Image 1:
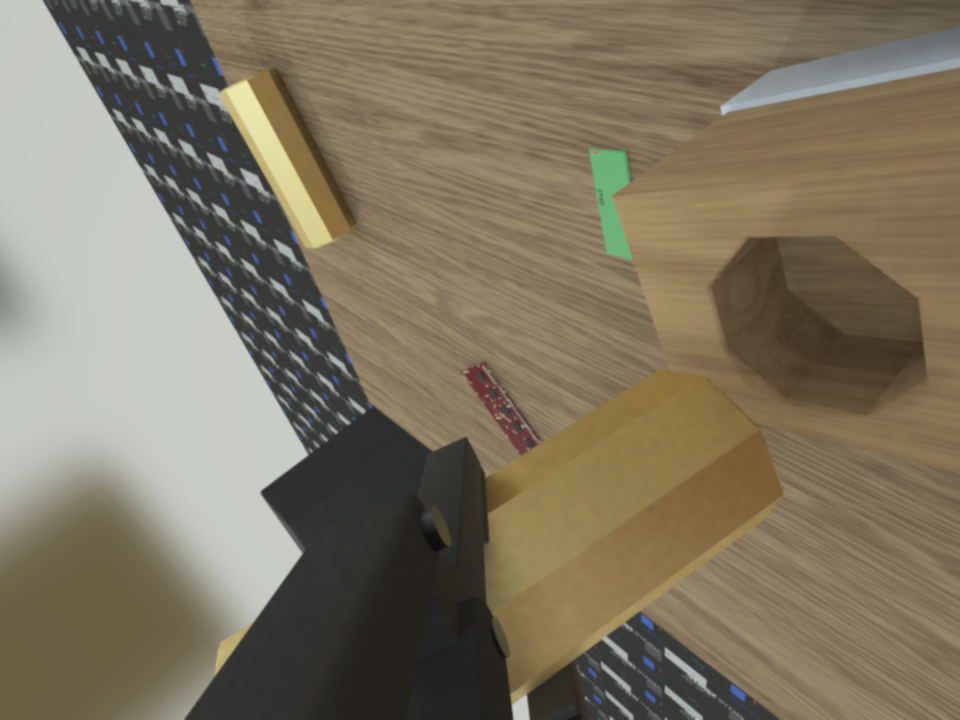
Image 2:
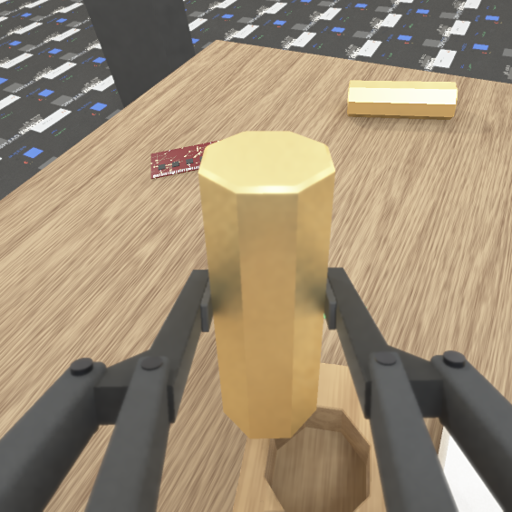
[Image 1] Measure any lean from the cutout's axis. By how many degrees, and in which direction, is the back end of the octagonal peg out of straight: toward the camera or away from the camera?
6°, away from the camera
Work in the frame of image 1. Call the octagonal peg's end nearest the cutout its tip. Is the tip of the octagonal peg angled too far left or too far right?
Too far right
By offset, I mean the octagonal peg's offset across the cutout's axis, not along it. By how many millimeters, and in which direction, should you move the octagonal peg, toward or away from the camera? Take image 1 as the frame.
25.7 mm toward the camera
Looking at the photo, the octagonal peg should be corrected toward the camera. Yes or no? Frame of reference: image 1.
Yes
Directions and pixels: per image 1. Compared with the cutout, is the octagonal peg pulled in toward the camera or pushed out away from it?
Pushed out
